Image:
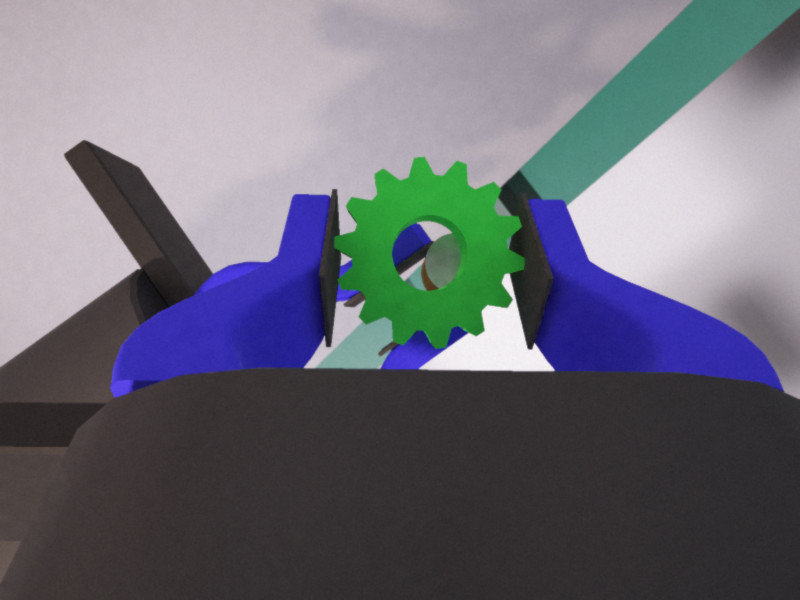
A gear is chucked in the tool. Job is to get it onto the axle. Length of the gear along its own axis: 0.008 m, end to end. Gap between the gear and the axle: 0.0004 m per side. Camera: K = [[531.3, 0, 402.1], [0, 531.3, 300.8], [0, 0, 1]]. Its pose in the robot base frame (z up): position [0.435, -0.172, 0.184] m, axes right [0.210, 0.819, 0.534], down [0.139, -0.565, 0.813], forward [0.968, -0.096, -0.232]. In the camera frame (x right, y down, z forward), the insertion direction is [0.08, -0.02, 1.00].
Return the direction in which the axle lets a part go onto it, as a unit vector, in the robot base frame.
[0.98, -0.02, -0.20]

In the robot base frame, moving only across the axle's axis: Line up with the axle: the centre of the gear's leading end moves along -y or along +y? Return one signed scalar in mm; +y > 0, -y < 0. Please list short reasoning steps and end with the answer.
Move right ≈ 5.3 mm, along [0.13, 0.82, 0.55]
Move toward the bottom of the picture ≈ 0.8 mm, along [0.16, -0.57, 0.81]
y: 5.3 × 0.82 + 0.8 × -0.57 = 3.9 mm
Answer: 3.9

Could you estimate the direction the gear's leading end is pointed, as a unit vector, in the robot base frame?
[0.96, -0.11, -0.26]

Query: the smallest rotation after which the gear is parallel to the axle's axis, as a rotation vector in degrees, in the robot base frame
[1, -3, 5]

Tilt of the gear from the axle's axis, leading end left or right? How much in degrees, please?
6 deg left

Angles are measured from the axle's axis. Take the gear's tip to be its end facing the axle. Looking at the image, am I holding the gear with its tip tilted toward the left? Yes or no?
Yes

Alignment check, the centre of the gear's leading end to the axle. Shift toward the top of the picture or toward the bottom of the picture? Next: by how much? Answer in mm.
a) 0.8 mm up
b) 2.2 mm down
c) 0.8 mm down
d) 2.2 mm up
c

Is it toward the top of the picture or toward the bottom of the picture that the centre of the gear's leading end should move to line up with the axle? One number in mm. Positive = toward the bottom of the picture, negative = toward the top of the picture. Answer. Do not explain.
0.8

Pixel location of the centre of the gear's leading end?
(426, 256)

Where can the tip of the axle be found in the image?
(455, 263)

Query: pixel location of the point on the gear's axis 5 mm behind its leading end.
(428, 254)

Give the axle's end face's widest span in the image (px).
60

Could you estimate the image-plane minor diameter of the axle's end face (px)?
60

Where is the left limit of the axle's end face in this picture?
(425, 263)

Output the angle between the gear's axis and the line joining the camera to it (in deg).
6

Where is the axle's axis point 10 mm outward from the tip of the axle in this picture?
(456, 259)

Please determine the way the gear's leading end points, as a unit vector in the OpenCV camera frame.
[-0.03, -0.01, 1.00]

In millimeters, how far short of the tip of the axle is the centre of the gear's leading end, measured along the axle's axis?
Unclear from nearly end-on: probably 4 to 16 mm. A look from the side would help.

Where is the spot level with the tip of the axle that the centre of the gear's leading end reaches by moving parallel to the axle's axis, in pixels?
(427, 259)
